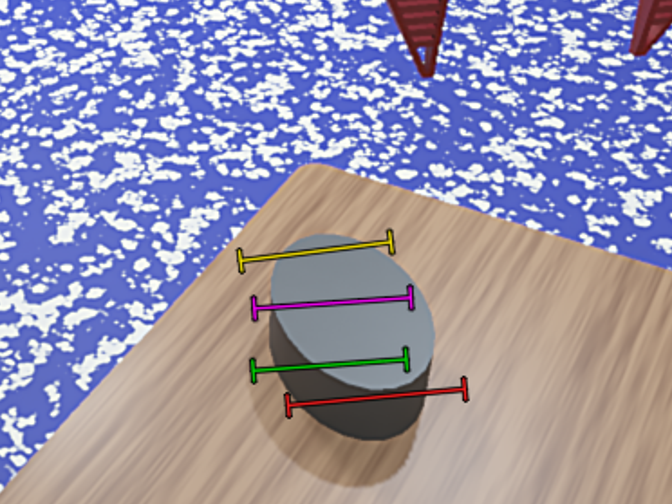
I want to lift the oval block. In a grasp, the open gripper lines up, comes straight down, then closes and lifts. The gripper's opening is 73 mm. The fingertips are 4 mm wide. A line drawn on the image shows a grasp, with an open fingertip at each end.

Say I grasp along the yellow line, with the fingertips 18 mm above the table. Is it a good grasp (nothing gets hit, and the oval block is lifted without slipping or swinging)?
No
